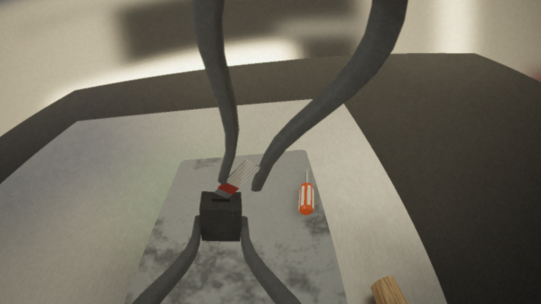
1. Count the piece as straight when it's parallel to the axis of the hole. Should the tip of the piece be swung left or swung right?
It should be swung right.
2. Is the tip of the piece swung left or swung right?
It's swung left.
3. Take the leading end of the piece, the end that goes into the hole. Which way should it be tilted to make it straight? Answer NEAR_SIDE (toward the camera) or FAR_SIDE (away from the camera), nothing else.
NEAR_SIDE
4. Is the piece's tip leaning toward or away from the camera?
It's leaning away from the camera.
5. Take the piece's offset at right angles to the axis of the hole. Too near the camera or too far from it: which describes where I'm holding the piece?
Too near the camera.
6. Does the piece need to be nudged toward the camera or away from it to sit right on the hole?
Away from it
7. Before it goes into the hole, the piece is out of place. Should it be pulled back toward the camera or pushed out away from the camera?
Pushed out
